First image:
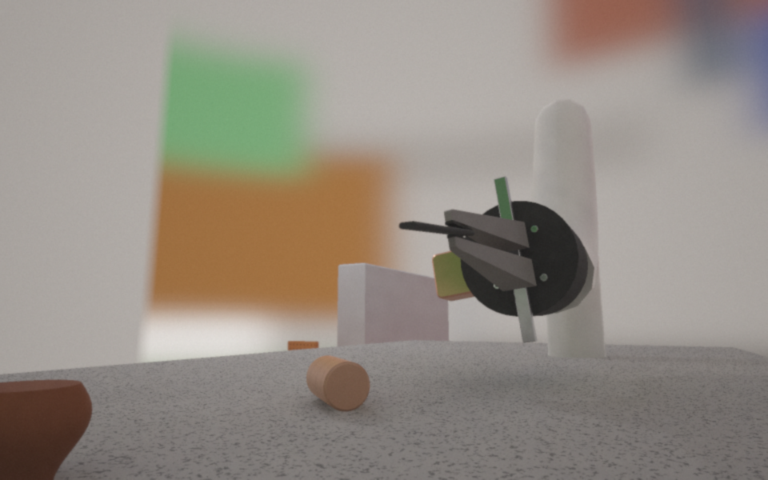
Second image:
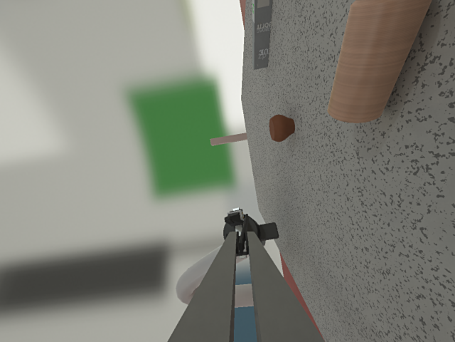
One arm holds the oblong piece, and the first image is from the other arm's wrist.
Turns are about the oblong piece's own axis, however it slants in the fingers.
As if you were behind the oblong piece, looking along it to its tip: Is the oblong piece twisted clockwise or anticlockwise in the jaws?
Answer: anticlockwise
